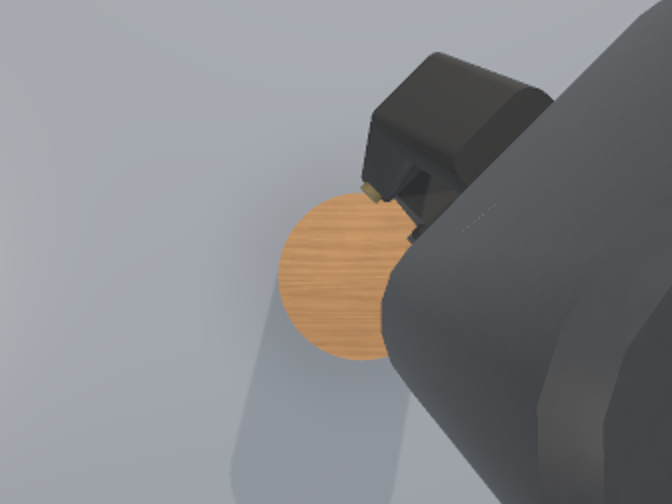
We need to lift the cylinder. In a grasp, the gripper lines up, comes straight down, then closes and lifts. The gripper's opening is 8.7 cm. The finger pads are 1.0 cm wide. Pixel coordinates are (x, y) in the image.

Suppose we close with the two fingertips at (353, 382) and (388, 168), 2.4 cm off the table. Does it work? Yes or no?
Yes
